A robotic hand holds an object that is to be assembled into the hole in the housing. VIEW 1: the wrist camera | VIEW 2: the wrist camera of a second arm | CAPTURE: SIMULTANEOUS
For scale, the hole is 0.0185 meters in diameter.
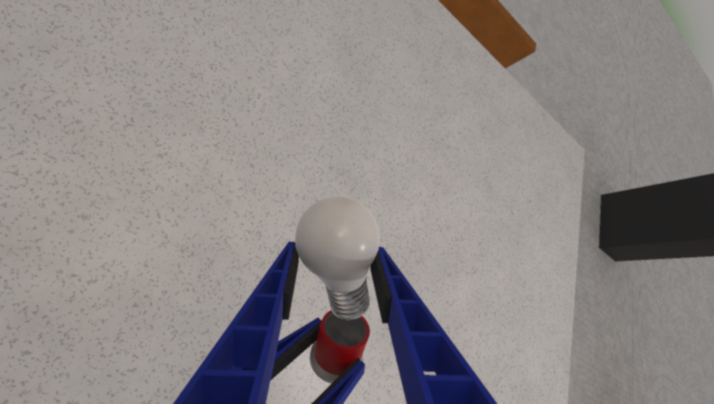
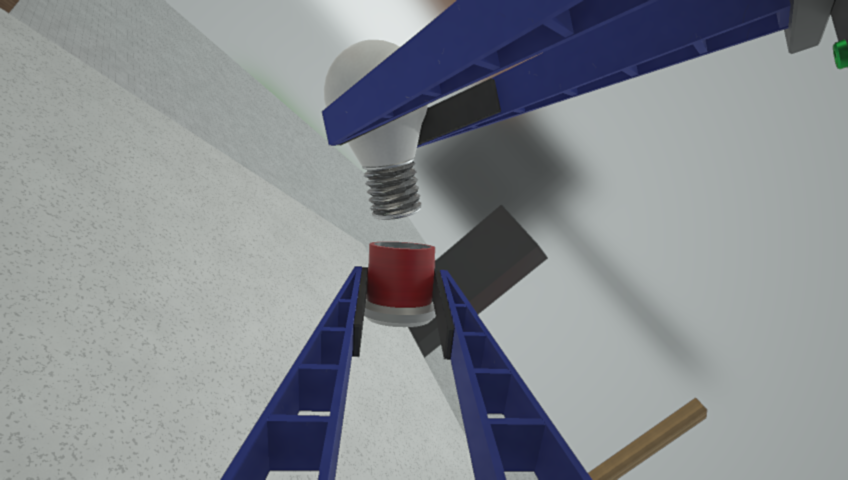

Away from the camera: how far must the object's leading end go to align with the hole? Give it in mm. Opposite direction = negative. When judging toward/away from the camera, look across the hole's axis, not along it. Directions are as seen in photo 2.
-2.1
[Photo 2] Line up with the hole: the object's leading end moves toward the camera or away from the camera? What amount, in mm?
Toward, 2.1 mm
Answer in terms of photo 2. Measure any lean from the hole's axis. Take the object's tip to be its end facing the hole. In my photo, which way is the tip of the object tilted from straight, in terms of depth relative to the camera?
Away from the camera
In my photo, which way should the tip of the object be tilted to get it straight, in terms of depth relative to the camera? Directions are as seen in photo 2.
Toward the camera
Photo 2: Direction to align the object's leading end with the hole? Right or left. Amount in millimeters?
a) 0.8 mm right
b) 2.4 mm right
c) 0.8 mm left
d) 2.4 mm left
b
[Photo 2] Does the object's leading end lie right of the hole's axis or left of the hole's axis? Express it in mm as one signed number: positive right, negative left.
-2.4
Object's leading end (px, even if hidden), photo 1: (350, 304)
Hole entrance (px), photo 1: (345, 327)
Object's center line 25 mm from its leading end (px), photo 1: (341, 260)
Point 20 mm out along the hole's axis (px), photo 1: (355, 294)
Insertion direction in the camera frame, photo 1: [-0.22, 0.83, 0.52]
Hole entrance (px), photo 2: (402, 245)
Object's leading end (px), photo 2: (396, 212)
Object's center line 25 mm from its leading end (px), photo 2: (383, 134)
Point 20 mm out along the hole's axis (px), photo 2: (406, 182)
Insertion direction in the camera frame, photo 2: [-0.06, 0.99, 0.09]
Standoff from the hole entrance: 10.5 mm
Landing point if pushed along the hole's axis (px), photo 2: (395, 244)
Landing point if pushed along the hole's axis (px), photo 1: (345, 321)
